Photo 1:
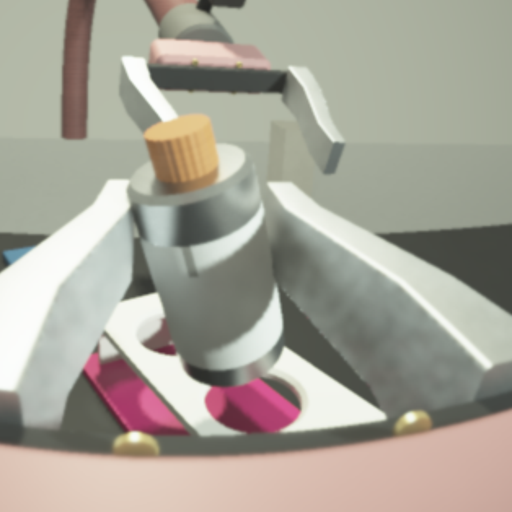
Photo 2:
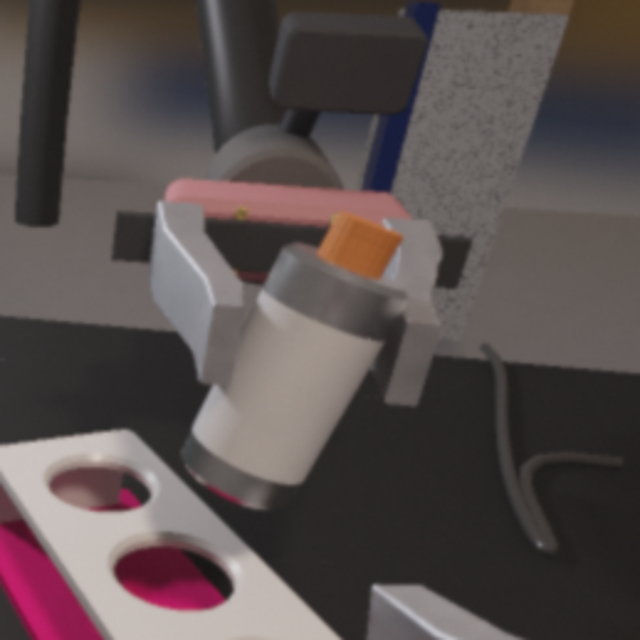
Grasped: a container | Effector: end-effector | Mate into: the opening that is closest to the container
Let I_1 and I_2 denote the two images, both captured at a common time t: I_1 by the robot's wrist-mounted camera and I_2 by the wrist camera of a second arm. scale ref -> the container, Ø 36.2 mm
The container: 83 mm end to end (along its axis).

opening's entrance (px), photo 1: [254, 396]
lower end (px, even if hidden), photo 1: [232, 352]
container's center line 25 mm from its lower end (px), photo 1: [219, 297]
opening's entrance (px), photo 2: [174, 568]
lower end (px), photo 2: [232, 480]
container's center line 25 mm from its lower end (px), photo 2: [270, 410]
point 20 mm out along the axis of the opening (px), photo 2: [184, 517]
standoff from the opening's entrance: 29.7 mm
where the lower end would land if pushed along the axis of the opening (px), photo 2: [216, 558]
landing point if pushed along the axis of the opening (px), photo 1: [223, 413]
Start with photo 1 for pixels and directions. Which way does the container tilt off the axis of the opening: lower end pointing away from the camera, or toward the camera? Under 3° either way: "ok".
away
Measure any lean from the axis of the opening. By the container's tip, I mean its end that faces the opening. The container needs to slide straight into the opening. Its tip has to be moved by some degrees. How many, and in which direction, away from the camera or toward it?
11 degrees, toward the camera.
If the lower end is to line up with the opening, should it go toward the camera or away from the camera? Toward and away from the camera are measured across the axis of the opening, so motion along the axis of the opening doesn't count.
away
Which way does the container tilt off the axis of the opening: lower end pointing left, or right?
right
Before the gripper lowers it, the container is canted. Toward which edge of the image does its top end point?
Left
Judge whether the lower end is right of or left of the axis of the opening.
left
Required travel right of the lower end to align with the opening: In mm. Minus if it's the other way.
10.6
